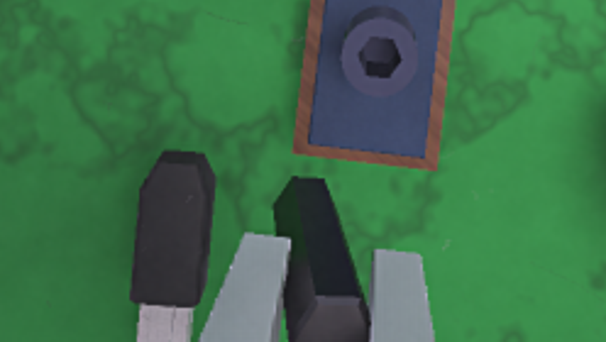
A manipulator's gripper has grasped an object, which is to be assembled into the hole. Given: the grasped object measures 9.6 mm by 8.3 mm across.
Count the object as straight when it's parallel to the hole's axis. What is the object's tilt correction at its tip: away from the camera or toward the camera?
The tip needs 7.1° toward the camera.
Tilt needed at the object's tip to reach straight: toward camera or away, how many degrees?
Toward, 7.1°
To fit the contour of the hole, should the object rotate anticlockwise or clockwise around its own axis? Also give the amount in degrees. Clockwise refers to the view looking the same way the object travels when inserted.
0.0 degrees
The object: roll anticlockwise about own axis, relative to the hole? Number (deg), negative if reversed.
0.0
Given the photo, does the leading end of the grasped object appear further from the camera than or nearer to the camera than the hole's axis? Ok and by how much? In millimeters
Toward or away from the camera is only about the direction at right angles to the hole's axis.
Further, 5 mm
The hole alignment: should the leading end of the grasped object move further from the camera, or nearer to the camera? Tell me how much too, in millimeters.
Nearer, 5 mm
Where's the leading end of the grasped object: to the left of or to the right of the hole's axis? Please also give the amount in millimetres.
Left, 11 mm
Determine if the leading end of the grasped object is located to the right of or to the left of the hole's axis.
Left
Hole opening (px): (379, 57)
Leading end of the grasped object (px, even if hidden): (304, 205)
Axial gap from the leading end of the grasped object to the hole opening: 64 mm
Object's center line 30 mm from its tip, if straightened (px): (279, 327)
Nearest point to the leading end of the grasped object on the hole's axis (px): (377, 182)
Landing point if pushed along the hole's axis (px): (331, 72)
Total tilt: 11.3 degrees
